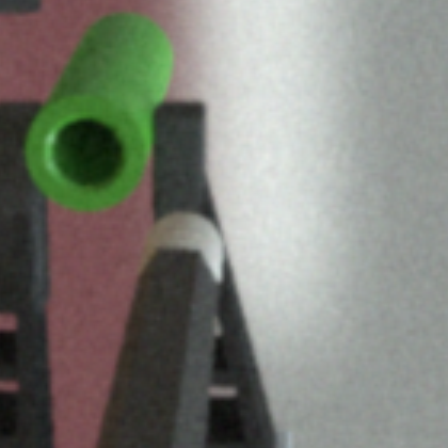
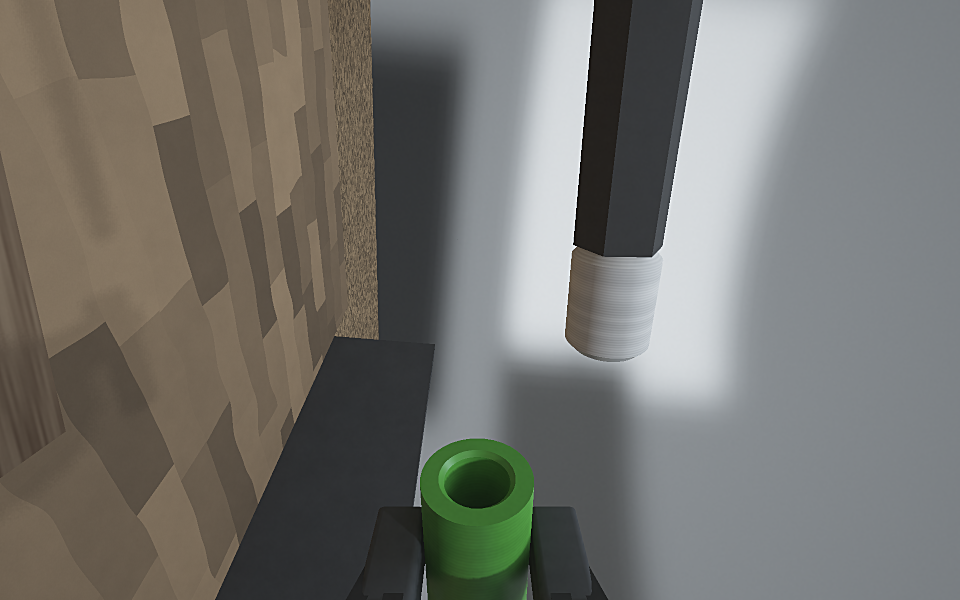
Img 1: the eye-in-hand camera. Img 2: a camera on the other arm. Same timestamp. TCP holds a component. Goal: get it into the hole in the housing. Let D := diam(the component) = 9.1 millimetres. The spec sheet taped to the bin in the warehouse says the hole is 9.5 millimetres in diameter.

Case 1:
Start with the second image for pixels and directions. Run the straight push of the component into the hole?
Not yet. Move the component 15 mm to the left and 2 mm further from the camera. Then slide it straight in.
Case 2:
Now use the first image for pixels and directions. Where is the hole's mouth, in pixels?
(85, 153)
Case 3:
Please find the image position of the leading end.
(184, 246)
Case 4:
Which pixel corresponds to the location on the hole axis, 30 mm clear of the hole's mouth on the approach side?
(53, 231)
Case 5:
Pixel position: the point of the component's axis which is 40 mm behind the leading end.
(159, 392)
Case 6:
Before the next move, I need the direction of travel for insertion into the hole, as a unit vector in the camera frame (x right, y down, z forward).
[0.12, -0.34, 0.93]
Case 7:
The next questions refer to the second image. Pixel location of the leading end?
(604, 346)
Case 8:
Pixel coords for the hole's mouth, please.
(477, 477)
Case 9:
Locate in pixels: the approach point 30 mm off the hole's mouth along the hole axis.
(477, 279)
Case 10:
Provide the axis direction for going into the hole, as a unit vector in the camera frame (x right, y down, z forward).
[0.00, 0.91, 0.41]
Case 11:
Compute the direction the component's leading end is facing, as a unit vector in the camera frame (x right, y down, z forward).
[0.00, 0.92, 0.39]
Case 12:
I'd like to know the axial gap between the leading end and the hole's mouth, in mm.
24 mm
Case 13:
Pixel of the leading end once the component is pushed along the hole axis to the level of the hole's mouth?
(584, 500)
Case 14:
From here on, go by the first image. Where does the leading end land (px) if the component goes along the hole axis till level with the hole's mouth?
(194, 183)
